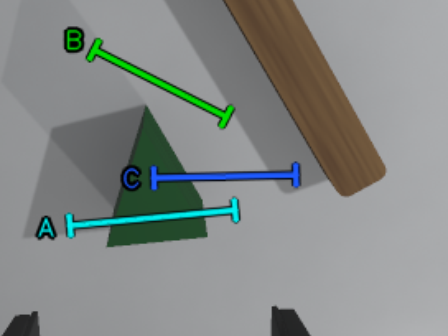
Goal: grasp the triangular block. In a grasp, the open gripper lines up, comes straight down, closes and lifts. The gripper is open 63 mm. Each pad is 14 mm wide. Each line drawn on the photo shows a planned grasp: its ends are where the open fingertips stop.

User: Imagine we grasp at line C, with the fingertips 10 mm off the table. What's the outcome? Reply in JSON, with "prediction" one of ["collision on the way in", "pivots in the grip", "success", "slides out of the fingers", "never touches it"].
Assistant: {"prediction": "collision on the way in"}
